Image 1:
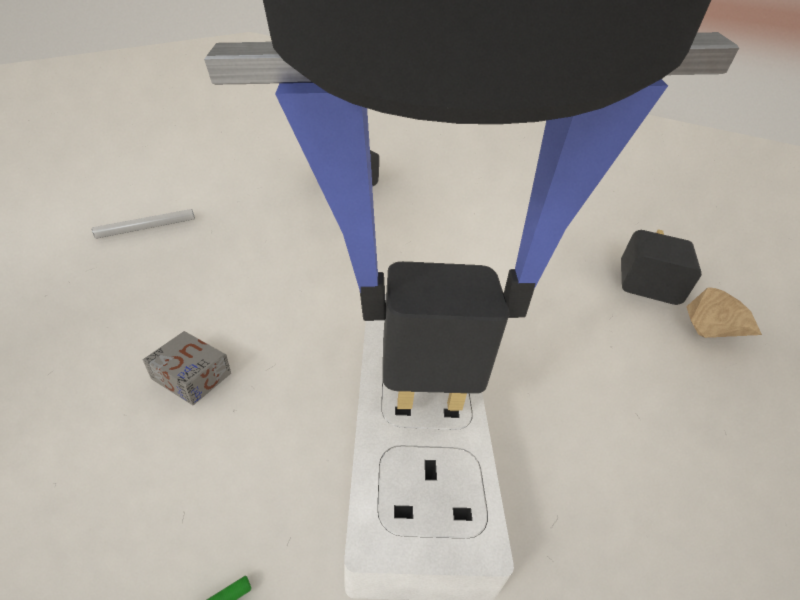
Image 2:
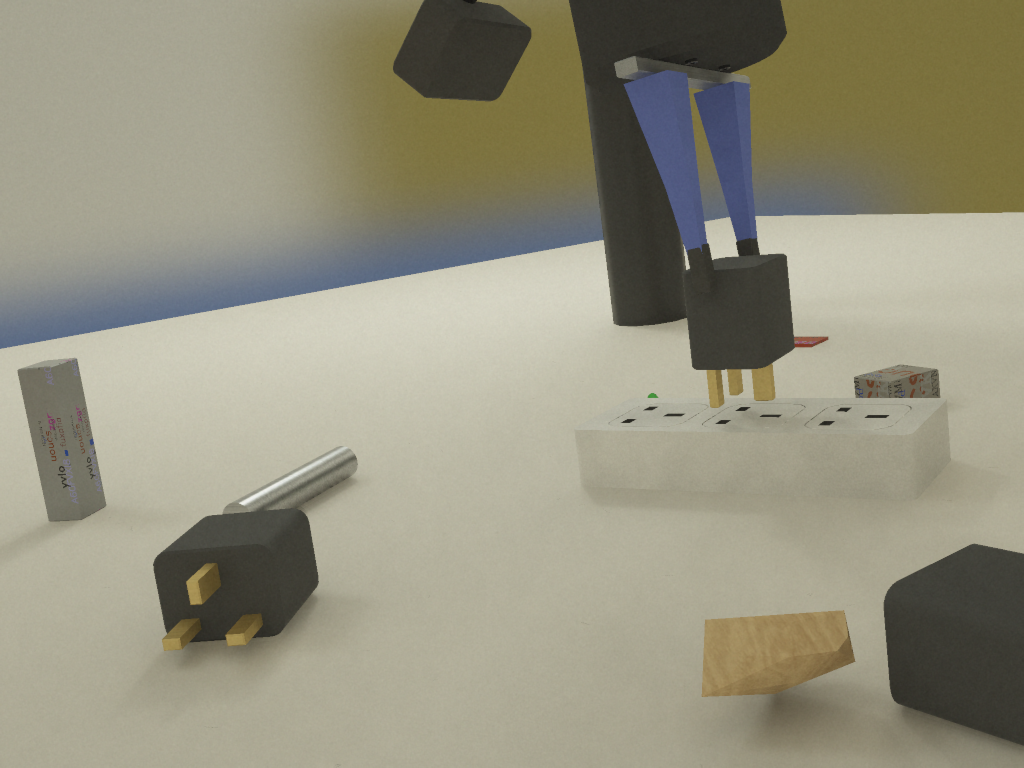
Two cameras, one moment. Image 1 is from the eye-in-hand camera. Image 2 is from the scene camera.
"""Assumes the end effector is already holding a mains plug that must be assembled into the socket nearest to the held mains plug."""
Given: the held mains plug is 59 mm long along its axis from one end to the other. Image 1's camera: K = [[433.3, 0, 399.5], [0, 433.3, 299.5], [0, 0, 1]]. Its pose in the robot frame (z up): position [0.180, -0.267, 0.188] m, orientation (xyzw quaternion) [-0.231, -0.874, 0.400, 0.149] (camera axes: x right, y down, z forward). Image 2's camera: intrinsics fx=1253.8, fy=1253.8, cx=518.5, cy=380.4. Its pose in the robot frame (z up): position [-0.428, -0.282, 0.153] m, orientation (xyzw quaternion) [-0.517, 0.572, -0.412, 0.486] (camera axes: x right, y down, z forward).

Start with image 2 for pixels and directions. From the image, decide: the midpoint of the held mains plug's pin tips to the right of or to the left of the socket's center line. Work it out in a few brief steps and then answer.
Tip at (748, 399), socket at (754, 415)
Gap along the axis ≈ 6.8 mm
Pushed straight in, it lands at (749, 415)
Its miss has a component of 4.3 px left
Scale that way ≈ 2.4 px/mm
Offset = 4.3 / 2.4 = 1.8 mm
So: Left

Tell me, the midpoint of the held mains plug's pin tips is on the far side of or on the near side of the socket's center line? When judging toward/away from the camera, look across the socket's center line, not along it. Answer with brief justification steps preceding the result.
Image 2: tip at (748, 399), socket at (754, 415)
Image 1: tip at (428, 389), socket at (426, 395)
Let g be the gap along the axis, d the offset away from image 2's camera, and s the offset to the right in image 2
s ≈ -1.8 mm
In image 2 it looks 6.8 mm out along the axis: 0.97 g + 0.24 d = 6.8
In image 1 it looks 0.4 mm across the axis (right is positive): -0.83 d - 0.56 s = 0.4
Solving: g = 6.8 mm, d = 0.7 mm
So: Far side

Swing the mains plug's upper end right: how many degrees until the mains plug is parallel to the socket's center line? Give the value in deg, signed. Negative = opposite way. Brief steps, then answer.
Tip at (748, 399)
50 mm back along its center line: (736, 283)
If it were straight, that would be at (736, 283)
The difference has a component of 0.2 px right
At about 2.44 px/mm, that's 0.2 / 2.44 = 0.1 mm
Its upper end leans asin(0.1 / 50) = 0° that way
So: 0

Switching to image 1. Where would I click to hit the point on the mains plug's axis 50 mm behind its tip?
(443, 305)

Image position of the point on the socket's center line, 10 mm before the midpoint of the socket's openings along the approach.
(428, 381)

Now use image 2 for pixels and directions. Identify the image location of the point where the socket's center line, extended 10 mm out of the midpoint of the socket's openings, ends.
(751, 392)

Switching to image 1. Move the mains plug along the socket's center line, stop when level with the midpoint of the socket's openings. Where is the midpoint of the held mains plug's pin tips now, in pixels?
(426, 398)

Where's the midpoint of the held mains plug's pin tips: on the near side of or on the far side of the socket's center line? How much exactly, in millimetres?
Near side, 1.9 mm
